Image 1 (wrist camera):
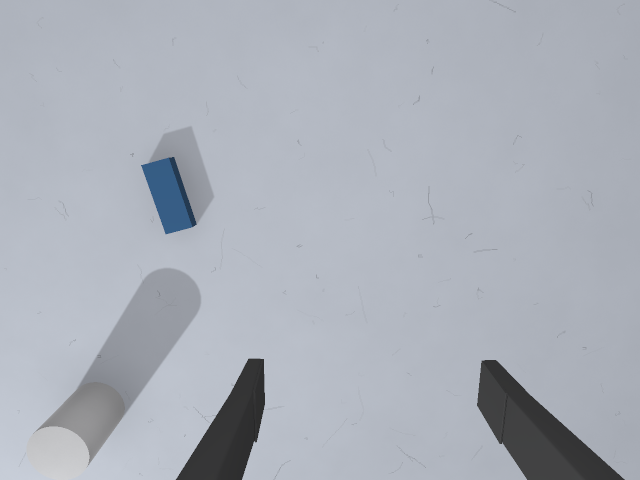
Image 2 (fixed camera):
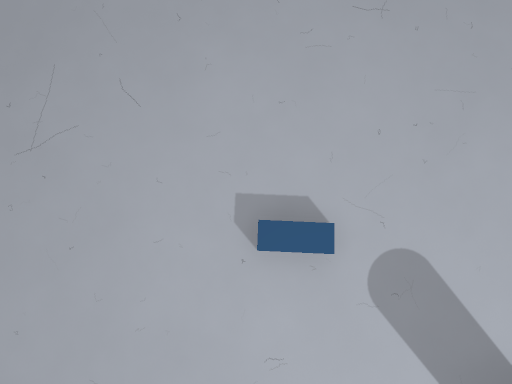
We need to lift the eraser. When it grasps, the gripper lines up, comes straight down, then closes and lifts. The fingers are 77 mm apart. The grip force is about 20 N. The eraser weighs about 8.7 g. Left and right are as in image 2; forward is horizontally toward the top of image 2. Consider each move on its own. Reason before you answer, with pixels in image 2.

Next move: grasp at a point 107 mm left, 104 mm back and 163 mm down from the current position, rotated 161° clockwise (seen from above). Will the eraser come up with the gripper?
Open fingertips: (256, 178) and (258, 293)
Their height above the table: 3 mm
Way in: clear.
The fingers overlap it by 7 mm from their tips.
Width at the pads: 20 mm
Once gripped, the pads press on it head-on.
Weight: about 8.7 g
Center of mass: (295, 236), 22 mm horizontally from the middle of where it's gripped
The pads can hold that.
Answer: Yes.

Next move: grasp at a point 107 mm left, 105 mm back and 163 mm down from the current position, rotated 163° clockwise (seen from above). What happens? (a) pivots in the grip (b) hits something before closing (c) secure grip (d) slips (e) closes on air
Open fingertips: (256, 295) and (258, 179)
Their height above the table: 4 mm
Way in: clear.
The fingers overlap it by 7 mm from their tips.
Width at the pads: 19 mm
Once gripped, the pads press on it head-on.
Weight: about 8.7 g
Center of mass: (295, 236), 22 mm horizontally from the middle of where it's gripped
The pads can hold that.
Answer: c

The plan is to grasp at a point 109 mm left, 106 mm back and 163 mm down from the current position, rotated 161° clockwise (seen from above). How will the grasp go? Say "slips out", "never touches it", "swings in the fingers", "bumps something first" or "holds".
Open fingertips: (254, 182) and (256, 297)
Their height above the table: 4 mm
Way in: clear.
The fingers overlap it by 7 mm from their tips.
Width at the pads: 19 mm
Once gripped, the pads press on it head-on.
Weight: about 8.7 g
Center of mass: (295, 236), 23 mm horizontally from the middle of where it's gripped
The pads can hold that.
Answer: holds
